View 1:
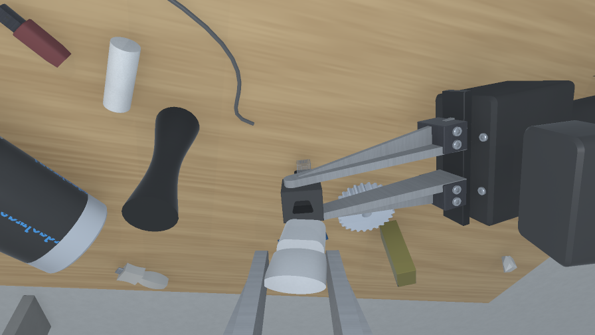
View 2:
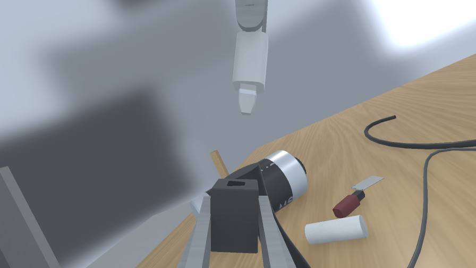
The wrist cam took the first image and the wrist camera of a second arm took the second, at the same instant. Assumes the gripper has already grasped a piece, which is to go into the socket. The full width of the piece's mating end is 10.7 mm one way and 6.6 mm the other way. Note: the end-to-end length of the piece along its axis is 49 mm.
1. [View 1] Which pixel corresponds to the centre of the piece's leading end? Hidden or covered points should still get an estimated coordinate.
(307, 223)
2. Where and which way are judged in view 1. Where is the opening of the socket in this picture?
(302, 207)
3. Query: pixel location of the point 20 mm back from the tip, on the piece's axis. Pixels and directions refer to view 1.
(303, 243)
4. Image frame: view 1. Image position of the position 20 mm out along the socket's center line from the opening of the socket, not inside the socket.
(303, 223)
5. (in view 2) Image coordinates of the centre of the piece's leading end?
(246, 113)
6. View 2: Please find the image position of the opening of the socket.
(236, 183)
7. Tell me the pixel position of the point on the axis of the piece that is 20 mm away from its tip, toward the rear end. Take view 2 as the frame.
(250, 66)
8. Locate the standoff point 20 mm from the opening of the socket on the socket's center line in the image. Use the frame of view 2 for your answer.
(236, 135)
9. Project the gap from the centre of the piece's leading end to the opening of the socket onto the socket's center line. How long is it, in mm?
28.7 mm
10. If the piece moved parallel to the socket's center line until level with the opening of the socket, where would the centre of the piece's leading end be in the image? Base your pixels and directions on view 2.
(245, 184)
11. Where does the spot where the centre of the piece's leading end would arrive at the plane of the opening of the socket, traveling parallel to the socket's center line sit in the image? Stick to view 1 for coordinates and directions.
(305, 200)
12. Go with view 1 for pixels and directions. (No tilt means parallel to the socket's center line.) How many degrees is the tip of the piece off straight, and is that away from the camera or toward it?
4°, away from the camera
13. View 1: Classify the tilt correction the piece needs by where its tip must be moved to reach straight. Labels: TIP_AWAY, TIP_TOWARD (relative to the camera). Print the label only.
TIP_TOWARD
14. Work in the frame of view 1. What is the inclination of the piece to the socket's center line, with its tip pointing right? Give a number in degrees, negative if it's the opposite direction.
7
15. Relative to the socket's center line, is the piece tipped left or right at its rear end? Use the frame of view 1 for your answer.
Left
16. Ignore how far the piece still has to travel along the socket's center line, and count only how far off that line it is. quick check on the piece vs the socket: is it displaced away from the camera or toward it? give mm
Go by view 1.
toward the camera, 3.8 mm
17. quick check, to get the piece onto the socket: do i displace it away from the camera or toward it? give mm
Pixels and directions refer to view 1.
away from the camera, 3.8 mm
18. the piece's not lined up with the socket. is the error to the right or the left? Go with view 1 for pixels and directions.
to the right
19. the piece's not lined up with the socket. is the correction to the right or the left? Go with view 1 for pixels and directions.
to the left
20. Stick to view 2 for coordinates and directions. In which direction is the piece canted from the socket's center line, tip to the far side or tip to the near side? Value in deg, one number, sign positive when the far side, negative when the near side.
-6
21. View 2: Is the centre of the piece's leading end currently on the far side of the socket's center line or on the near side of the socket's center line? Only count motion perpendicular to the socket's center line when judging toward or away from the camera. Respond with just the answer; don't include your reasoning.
Near side
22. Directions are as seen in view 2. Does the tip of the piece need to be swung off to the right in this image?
Yes.
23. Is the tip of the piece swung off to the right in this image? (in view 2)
No.
